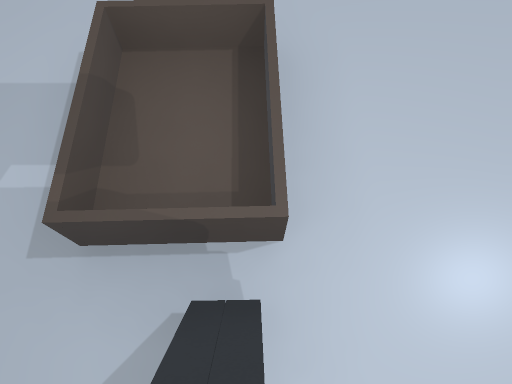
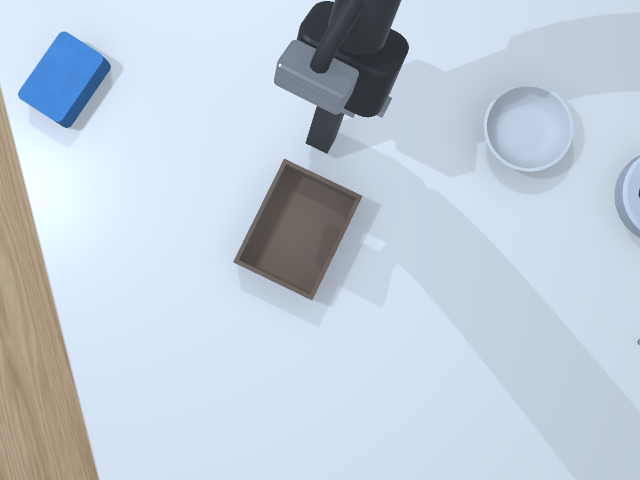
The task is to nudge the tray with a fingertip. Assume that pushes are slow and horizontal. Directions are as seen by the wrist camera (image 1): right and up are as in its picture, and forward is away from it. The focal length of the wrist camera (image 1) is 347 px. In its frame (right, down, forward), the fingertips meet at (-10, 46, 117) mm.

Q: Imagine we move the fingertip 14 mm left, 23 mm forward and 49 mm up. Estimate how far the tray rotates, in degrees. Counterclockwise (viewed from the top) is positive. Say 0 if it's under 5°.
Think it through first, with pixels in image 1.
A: The push goes from (226, 326) to (196, 184).
In image 1, it goes mostly up.
The center of mass is at (185, 118).
The push's line passes through the center of mass.
Pushing up, through the center of mass, slides it with almost no turn.
Answer: 0
